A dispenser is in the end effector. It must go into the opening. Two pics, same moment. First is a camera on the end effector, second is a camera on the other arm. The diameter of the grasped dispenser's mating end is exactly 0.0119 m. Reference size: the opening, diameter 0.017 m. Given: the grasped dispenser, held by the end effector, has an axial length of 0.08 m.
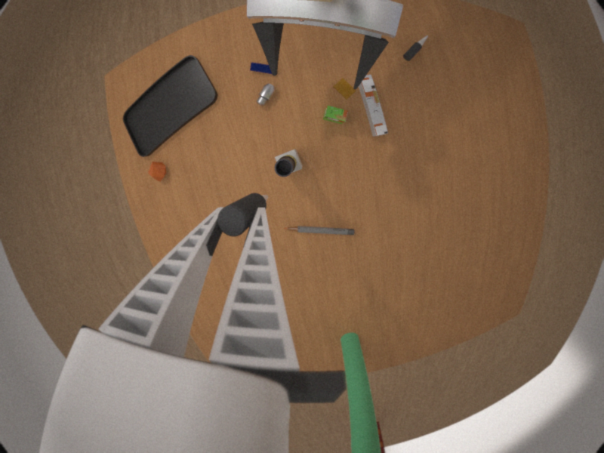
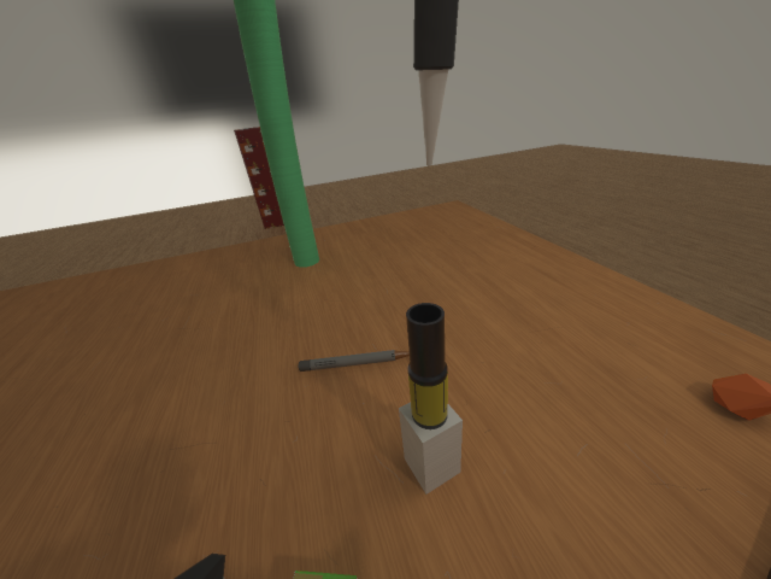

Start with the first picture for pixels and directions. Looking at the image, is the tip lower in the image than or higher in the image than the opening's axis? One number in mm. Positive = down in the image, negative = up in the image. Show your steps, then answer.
Tip at (266,196), opening at (283,167)
Gap along the axis ≈ 70.1 mm
Pushed straight in, it lands at (276,183)
Its miss has a component of 15.0 px down in the image
Scale that way ≈ 0.9 px/mm
Offset = 15.0 / 0.9 = 16.7 mm
Answer: 16.7

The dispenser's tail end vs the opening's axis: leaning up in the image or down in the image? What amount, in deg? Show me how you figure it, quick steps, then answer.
Tip at (266,196)
50 mm back along its center line: (249,208)
If it were straight, that would be at (254,213)
The difference has a component of 5.0 px up in the image
At about 1.59 px/mm, that's 5.0 / 1.59 = 3.1 mm
Its tail end leans asin(3.1 / 50) = 4° that way, so its tip points down in the image
Answer: 4° up

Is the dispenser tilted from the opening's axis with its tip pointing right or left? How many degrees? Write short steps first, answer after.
Tip at (266,196)
50 mm back along its center line: (249,208)
If it were straight, that would be at (254,213)
The difference has a component of 4.9 px left
At about 1.6 px/mm, that's 4.9 / 1.6 = 3.1 mm
Its tail end leans asin(3.1 / 50) = 4° that way, so its tip points right
Answer: 4° right
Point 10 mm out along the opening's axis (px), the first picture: (282,168)
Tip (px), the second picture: (429,165)
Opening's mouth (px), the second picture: (425,313)
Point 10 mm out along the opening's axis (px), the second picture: (424,297)
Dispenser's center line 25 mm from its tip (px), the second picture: (432,101)
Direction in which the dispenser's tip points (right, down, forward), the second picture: [0.02, 0.82, 0.57]
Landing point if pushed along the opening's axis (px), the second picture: (432,294)
